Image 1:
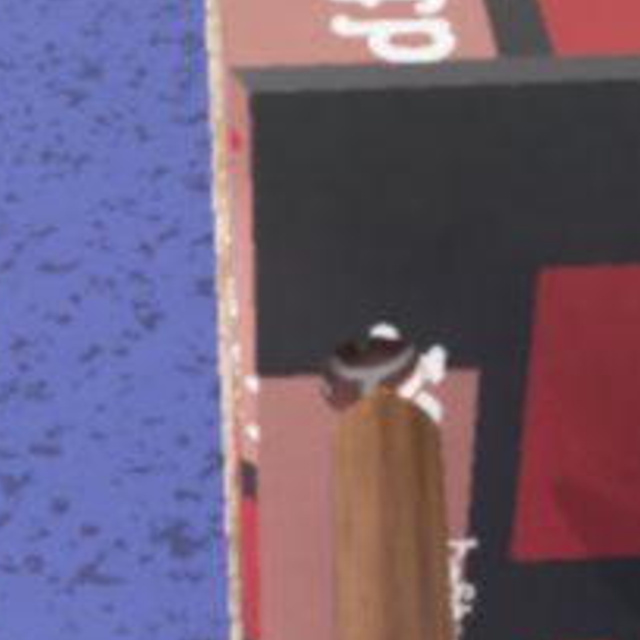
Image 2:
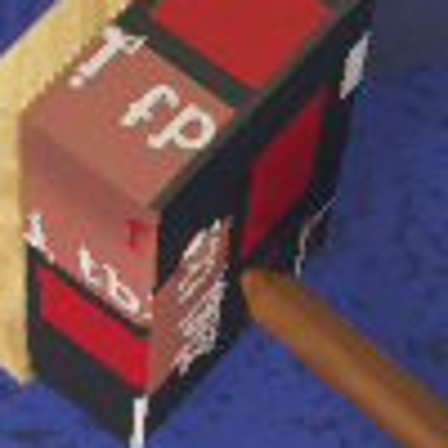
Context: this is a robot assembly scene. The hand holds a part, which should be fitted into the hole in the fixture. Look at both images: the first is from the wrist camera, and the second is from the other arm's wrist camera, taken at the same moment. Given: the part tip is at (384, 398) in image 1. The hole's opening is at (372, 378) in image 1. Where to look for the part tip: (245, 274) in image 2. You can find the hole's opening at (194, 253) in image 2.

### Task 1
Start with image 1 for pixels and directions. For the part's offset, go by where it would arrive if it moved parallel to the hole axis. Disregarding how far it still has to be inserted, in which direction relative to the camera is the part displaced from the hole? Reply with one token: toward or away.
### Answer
toward
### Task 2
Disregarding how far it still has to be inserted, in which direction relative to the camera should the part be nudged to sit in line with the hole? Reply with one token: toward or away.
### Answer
away
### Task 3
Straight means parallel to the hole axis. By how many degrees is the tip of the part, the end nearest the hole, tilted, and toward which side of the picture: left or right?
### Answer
4° to the right
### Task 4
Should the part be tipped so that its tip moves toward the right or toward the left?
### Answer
Its tip should move toward the left.
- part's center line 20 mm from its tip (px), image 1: (392, 591)
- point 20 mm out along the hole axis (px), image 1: (399, 555)
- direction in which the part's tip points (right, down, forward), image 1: [0.00, -0.71, 0.70]
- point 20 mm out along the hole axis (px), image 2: (309, 338)
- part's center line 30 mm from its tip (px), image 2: (414, 416)
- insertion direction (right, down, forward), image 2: [-0.76, -0.60, 0.24]
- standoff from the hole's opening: 0.9 cm
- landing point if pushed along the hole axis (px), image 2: (195, 237)
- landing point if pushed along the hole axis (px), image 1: (373, 326)
